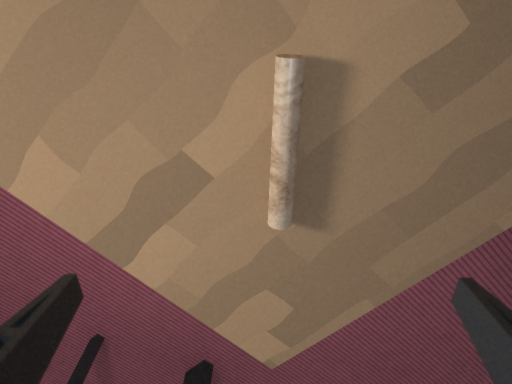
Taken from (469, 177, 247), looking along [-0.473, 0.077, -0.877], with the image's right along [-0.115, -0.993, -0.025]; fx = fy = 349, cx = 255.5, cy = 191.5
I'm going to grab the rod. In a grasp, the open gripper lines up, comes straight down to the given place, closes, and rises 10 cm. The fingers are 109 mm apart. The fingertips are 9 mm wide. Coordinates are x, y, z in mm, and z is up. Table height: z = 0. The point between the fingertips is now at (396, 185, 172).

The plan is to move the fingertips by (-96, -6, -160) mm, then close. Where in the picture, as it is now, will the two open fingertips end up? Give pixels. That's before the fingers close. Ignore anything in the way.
(218, 232) and (351, 233)

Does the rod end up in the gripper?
No.

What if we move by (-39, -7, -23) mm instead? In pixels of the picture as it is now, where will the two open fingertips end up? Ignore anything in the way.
(157, 315) and (430, 319)

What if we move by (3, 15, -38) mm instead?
(86, 213) and (369, 215)
